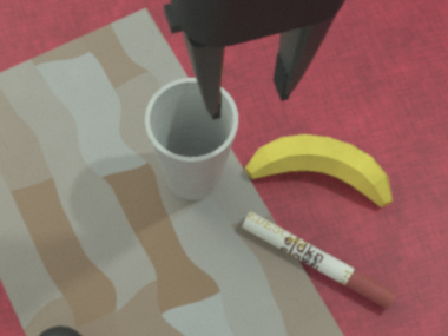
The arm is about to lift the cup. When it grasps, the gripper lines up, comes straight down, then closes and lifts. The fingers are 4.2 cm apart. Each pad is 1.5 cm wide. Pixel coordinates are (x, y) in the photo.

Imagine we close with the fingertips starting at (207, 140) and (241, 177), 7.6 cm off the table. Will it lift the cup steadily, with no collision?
Yes
